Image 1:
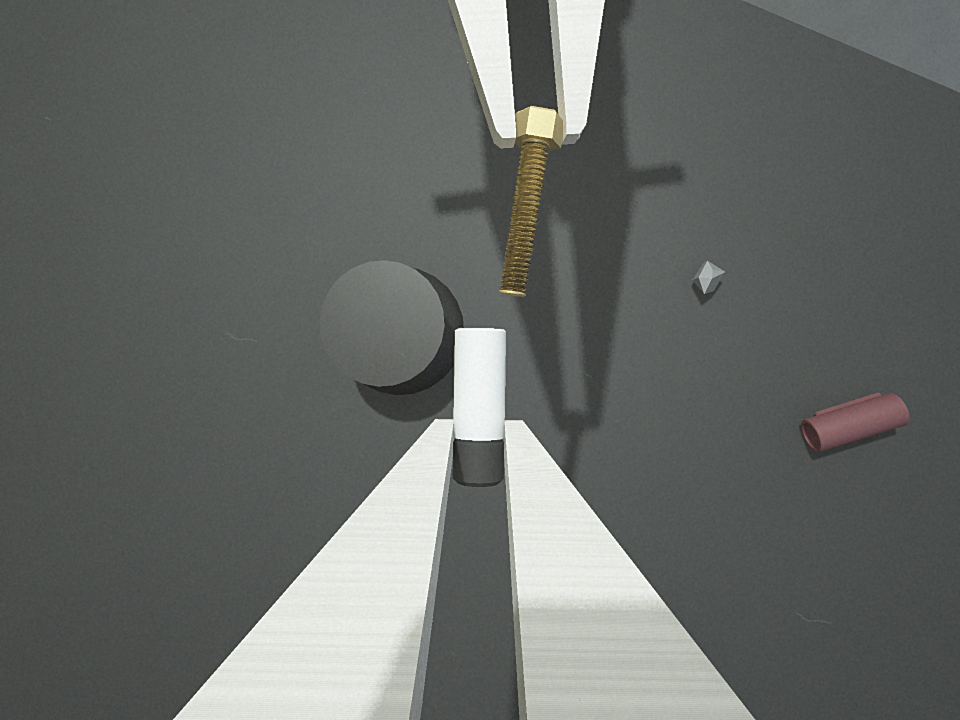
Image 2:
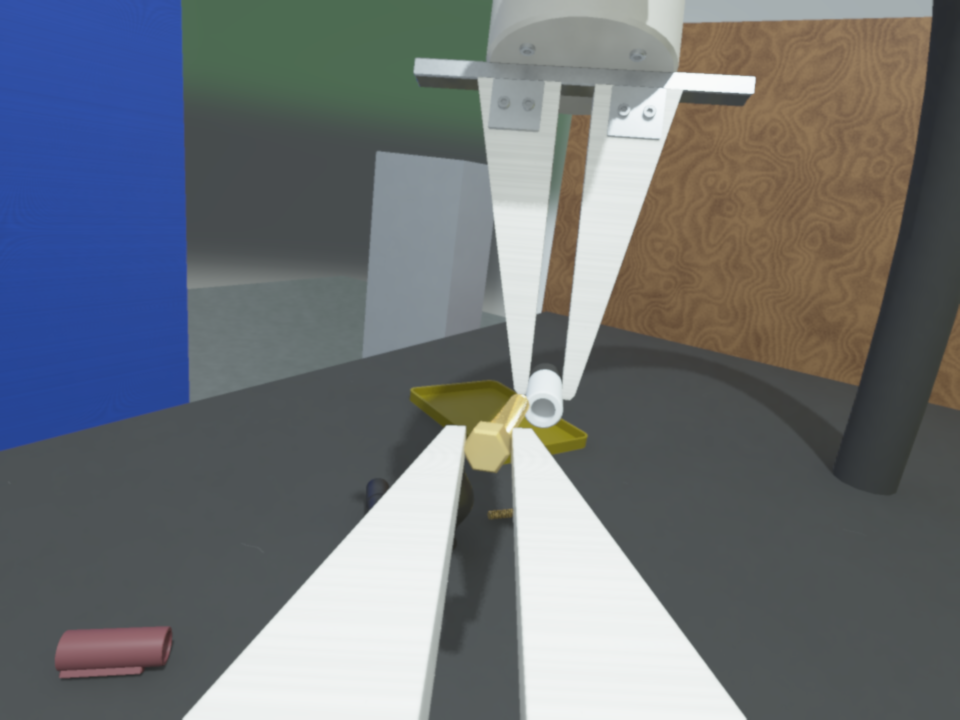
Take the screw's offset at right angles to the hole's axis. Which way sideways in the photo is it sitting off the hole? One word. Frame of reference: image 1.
right

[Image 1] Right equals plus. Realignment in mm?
-7 mm

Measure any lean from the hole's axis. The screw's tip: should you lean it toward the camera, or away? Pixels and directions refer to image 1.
toward

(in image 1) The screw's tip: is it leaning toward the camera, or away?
away

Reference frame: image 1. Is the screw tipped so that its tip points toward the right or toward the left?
Its tip points toward the left.

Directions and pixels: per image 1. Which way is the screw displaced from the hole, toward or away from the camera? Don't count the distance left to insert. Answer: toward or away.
toward

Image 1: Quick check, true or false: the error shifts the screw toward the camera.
True
